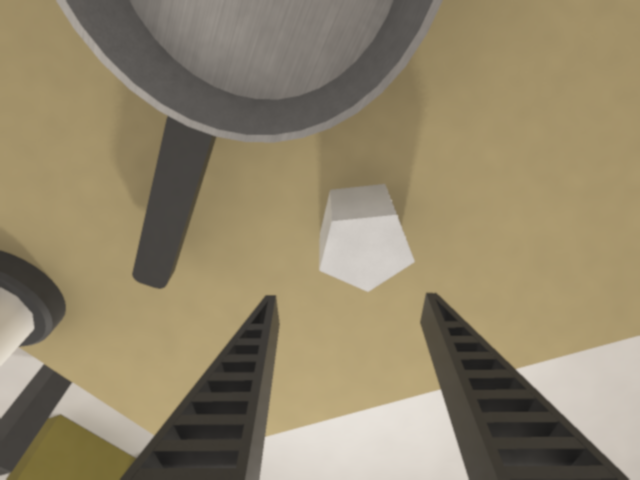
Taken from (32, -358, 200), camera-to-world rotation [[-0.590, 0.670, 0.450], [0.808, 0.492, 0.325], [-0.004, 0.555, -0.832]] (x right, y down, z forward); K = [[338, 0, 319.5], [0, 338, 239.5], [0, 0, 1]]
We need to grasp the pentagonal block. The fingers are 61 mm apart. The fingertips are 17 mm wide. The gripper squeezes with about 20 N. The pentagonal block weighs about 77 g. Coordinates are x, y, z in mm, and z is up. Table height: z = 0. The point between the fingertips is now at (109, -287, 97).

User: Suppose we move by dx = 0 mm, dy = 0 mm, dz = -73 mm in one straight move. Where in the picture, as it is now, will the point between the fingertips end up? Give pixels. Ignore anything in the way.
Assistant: (341, 220)

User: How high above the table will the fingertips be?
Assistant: 24 mm

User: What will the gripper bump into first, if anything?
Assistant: The pentagonal block

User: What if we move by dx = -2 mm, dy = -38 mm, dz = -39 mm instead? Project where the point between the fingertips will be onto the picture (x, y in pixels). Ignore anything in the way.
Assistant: (285, 212)

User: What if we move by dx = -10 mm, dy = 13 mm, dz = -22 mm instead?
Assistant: (382, 274)

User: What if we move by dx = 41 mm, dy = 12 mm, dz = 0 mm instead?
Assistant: (316, 367)
